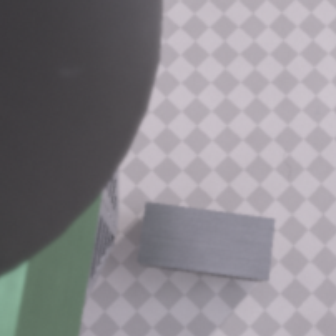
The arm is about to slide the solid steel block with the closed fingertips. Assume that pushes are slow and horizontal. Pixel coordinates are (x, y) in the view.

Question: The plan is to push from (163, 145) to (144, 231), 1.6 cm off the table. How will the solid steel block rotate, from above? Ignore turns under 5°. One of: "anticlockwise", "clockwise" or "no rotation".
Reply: anticlockwise
